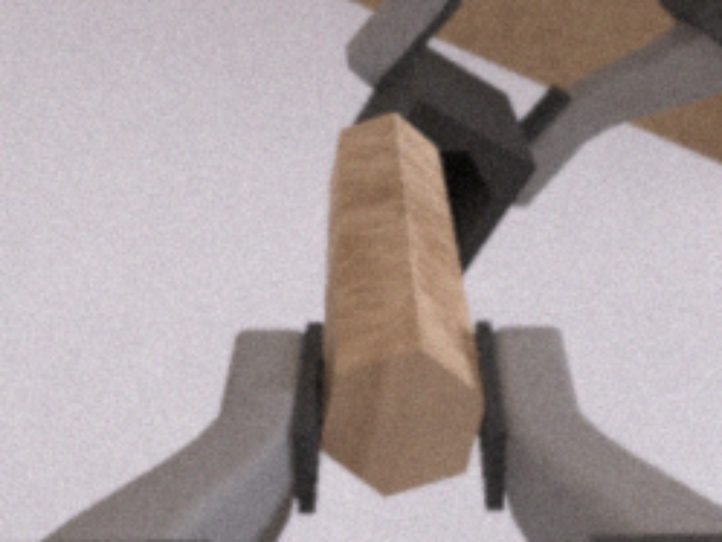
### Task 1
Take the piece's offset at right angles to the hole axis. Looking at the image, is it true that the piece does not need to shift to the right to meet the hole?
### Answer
No
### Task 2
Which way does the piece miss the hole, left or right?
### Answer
left
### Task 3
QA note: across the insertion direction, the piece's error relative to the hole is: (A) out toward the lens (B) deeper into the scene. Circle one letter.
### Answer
A
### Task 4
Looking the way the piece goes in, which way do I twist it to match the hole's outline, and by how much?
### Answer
Clockwise, 20°
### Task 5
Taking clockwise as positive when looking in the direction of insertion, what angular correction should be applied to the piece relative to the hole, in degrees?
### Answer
20°
